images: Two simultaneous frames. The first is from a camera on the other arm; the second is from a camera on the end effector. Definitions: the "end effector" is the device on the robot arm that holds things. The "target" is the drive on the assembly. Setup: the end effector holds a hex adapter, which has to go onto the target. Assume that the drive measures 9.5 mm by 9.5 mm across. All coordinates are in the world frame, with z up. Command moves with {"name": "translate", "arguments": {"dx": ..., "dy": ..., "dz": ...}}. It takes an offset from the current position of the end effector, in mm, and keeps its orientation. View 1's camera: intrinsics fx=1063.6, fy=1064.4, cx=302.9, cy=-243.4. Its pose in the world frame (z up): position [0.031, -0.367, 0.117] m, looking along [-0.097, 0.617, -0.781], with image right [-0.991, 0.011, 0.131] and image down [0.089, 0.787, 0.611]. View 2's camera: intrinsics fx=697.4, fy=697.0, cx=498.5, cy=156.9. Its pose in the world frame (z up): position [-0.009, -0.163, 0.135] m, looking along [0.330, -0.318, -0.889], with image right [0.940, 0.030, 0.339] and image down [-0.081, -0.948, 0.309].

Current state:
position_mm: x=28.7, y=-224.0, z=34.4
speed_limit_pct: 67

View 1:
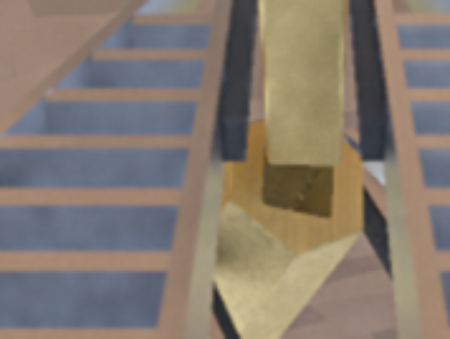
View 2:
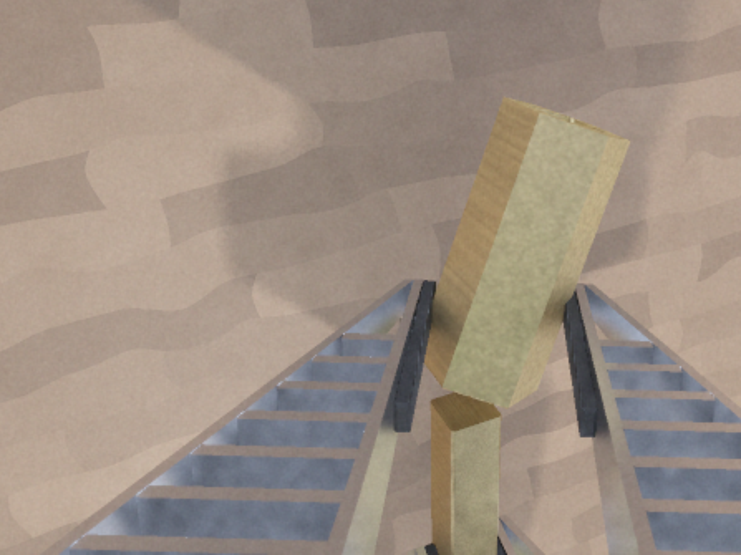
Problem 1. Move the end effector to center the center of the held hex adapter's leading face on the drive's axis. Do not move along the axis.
{"name": "translate", "arguments": {"dx": -1.2, "dy": 0.0, "dz": -1.7}}
